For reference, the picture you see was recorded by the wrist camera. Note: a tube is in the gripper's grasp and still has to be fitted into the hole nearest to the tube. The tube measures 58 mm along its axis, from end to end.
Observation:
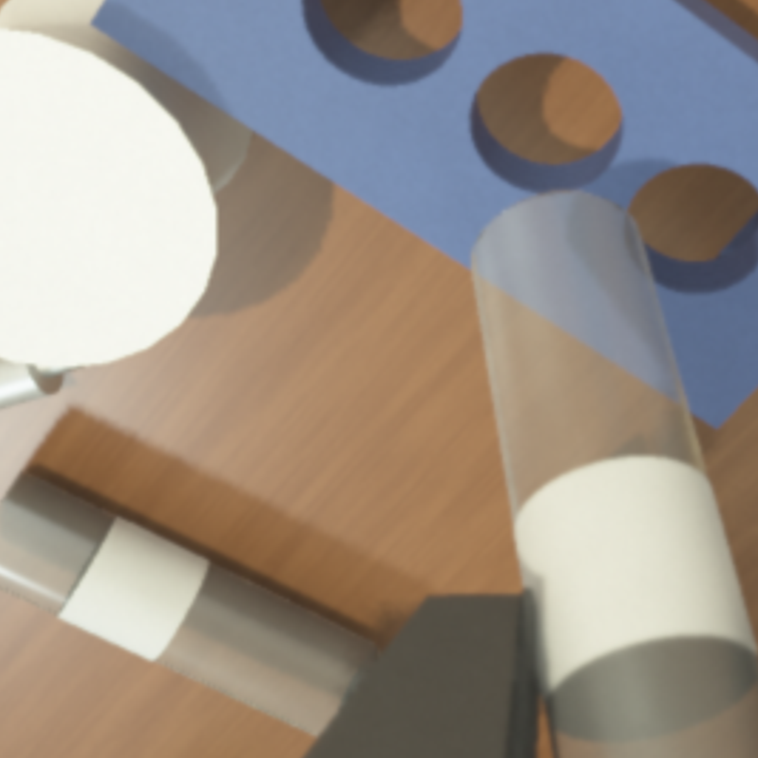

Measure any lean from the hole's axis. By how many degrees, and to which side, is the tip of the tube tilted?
15° to the left
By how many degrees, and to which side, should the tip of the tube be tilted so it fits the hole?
15° to the right
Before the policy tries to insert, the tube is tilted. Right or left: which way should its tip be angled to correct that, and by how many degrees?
Right, 15 degrees
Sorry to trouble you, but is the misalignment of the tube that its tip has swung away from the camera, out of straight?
No
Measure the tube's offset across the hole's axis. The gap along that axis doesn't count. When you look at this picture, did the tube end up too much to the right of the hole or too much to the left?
right
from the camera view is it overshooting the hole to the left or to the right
to the right
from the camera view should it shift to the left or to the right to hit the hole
to the left
